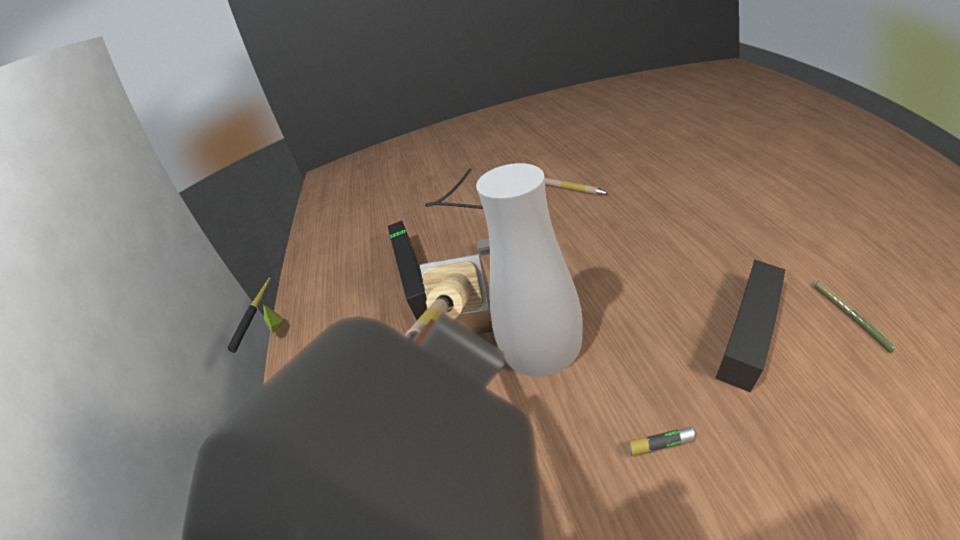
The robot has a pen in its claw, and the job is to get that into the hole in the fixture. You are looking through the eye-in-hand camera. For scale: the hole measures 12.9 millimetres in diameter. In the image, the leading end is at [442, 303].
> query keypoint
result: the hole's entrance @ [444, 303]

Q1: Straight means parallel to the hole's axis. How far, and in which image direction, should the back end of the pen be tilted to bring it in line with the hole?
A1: 4° to the left
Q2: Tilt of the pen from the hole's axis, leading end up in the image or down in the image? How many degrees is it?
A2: down, 4°
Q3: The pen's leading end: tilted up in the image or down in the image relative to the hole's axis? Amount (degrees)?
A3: down, 4°
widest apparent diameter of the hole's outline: 19 px
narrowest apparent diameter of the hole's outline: 18 px
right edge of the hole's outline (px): [453, 304]
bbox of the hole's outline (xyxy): [434, 294, 453, 313]
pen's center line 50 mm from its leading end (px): [428, 321]
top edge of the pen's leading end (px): [442, 297]
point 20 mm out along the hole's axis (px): [437, 312]
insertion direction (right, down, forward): [0.12, -0.19, 0.98]
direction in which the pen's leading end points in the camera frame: [0.05, -0.11, 0.99]
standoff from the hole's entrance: 1.6 mm
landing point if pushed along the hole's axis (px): [442, 302]
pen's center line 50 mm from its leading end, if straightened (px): [422, 327]
